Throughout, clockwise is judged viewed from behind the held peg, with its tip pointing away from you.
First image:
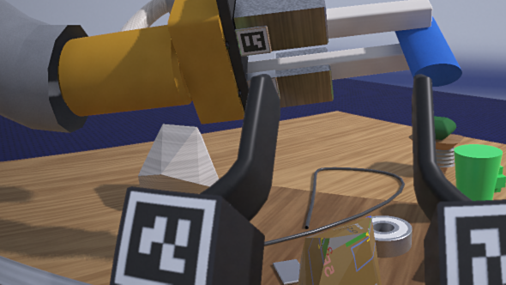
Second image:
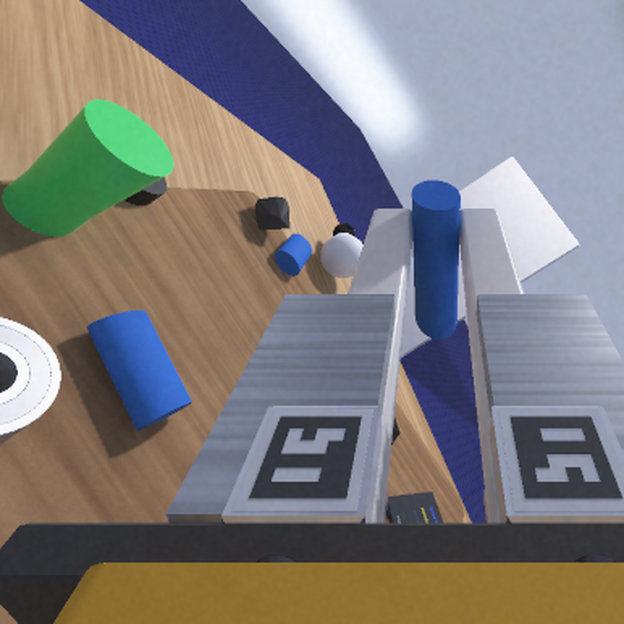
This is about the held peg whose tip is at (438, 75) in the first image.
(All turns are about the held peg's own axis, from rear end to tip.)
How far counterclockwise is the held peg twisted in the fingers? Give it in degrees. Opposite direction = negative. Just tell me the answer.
6.8
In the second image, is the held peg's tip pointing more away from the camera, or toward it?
away
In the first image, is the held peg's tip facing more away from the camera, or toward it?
toward
